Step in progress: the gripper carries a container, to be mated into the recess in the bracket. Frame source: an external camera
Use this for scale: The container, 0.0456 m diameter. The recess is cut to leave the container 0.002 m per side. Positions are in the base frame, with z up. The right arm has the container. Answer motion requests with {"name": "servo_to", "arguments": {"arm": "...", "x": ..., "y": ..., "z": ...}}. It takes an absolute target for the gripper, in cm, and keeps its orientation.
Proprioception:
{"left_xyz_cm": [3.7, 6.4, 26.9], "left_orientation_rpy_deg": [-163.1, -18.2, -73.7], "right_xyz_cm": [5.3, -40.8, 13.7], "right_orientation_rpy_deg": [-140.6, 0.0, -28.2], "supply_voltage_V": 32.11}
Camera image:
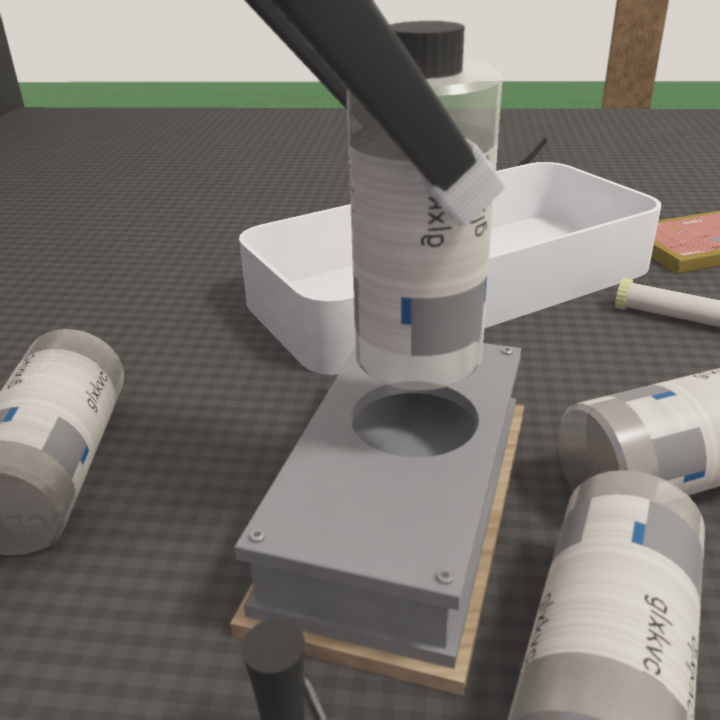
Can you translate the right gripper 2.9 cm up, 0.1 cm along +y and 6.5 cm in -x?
{"name": "servo_to", "arguments": {"arm": "right", "x": -1.2, "y": -40.7, "z": 16.6}}

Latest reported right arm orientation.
[-140.6, 0.0, -28.2]

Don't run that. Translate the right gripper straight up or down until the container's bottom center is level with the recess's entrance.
{"name": "servo_to", "arguments": {"arm": "right", "x": 5.3, "y": -40.8, "z": 10.8}}
